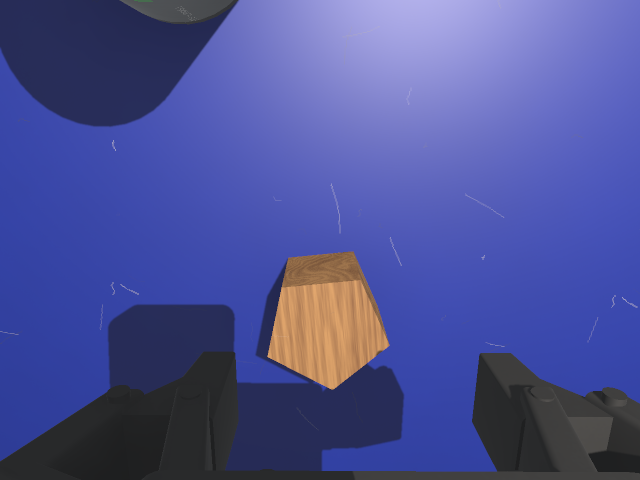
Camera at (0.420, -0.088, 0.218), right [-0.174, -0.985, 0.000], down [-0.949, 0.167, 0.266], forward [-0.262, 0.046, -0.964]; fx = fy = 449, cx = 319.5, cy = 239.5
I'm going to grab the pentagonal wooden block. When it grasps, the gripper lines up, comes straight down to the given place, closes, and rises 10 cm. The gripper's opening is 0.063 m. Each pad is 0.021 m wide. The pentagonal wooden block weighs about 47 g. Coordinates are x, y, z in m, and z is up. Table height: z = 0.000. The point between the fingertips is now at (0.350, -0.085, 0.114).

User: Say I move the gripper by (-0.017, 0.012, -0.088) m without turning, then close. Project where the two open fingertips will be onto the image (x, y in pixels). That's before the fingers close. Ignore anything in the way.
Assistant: (254, 312) and (390, 312)

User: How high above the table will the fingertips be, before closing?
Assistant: 0.026 m

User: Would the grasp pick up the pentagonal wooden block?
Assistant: Yes.

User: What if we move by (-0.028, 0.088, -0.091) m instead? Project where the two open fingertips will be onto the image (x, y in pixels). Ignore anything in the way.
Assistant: (106, 356) and (236, 356)

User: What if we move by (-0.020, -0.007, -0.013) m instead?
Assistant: (280, 414) and (488, 415)

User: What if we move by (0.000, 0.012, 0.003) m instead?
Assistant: (189, 402) and (433, 403)

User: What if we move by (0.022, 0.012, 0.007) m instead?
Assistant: (161, 334) and (426, 335)

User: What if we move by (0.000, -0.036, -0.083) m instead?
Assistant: (350, 265) and (494, 265)

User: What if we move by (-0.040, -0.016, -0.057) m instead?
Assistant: (322, 385) and (476, 386)

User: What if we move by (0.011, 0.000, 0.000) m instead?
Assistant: (227, 351) and (472, 352)

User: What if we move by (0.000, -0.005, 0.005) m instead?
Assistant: (250, 397) and (500, 398)
